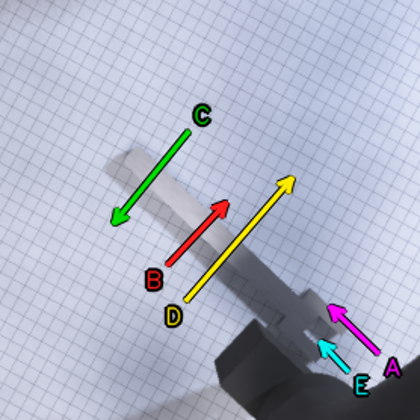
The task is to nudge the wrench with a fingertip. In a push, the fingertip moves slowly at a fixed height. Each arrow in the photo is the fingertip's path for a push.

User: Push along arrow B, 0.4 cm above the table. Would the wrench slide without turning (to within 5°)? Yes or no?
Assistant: No
